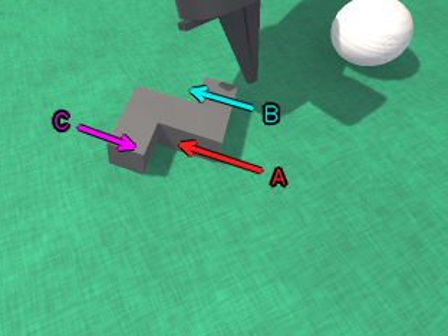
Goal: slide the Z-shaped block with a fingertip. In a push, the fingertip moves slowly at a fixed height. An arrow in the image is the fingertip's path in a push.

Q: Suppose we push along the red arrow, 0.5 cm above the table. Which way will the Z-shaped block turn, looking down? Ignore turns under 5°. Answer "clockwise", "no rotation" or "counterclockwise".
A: clockwise
